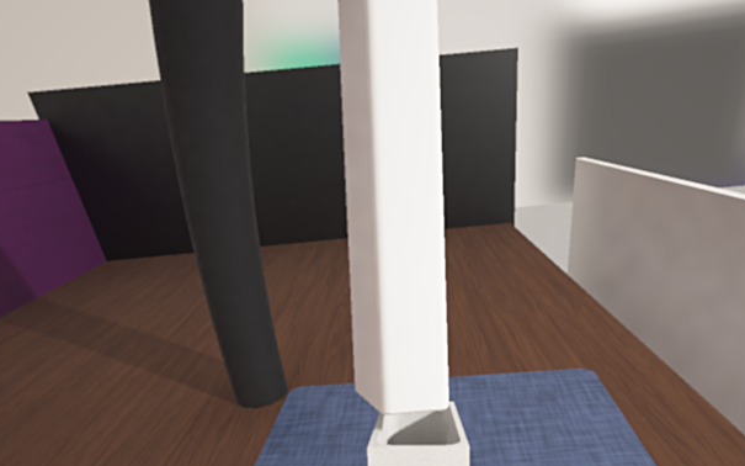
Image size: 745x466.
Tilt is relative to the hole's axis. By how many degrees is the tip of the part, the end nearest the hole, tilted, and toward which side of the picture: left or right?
2° to the right
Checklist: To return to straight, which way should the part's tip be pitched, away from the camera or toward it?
The tip should be pitched 2° away from the camera.
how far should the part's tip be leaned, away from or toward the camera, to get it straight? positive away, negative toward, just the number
+2°
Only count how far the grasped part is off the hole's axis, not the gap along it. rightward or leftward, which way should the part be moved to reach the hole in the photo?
rightward
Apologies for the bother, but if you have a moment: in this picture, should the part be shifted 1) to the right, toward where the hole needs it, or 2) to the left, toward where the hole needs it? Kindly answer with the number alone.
1
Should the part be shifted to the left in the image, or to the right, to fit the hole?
It should be shifted to the right.
